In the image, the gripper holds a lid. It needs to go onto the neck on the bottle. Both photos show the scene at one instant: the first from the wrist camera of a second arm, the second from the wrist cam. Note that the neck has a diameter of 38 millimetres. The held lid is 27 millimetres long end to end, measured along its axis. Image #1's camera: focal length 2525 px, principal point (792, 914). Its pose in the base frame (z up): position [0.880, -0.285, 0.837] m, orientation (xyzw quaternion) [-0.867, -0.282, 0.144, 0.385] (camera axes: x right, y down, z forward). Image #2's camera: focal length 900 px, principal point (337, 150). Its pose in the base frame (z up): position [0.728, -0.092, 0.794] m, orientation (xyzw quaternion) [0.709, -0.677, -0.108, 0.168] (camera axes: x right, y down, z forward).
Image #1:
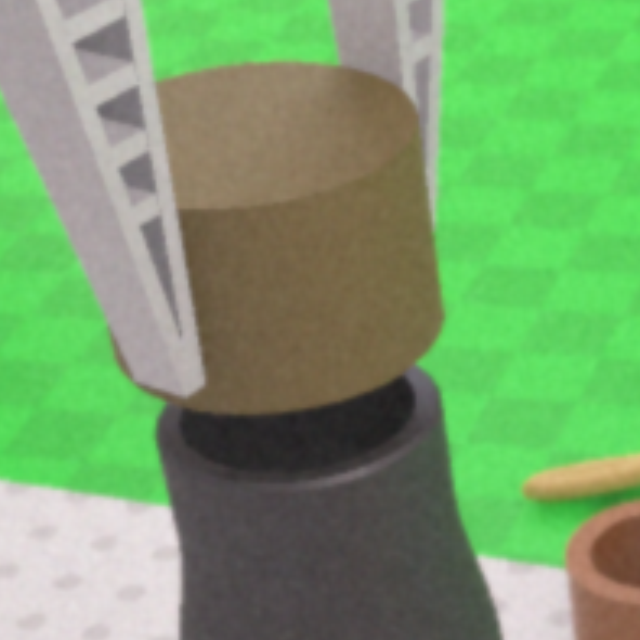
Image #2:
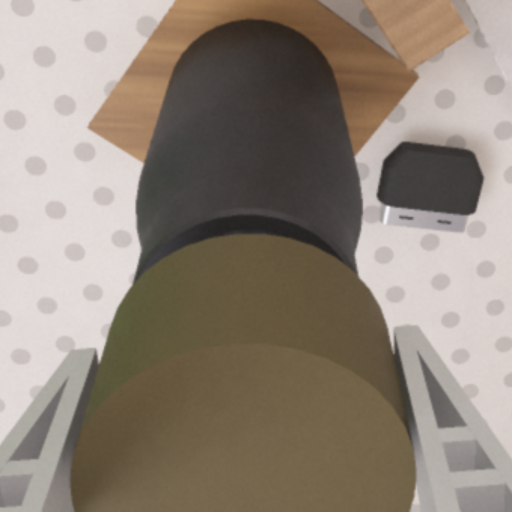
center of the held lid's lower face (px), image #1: (280, 331)
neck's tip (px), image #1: (298, 409)
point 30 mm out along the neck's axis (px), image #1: (258, 195)
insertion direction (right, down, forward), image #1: [0.03, 0.75, 0.66]
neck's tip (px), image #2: (247, 315)
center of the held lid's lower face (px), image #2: (250, 357)
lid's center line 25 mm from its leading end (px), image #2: (246, 477)
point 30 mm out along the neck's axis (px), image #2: (243, 441)
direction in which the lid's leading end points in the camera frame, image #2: [-0.07, -0.39, 0.92]
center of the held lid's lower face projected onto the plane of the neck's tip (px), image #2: (251, 314)
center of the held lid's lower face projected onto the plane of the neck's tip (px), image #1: (295, 412)
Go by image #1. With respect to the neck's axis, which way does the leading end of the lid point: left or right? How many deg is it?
0 deg
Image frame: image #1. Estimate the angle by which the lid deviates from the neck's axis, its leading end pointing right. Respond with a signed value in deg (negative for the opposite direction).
0
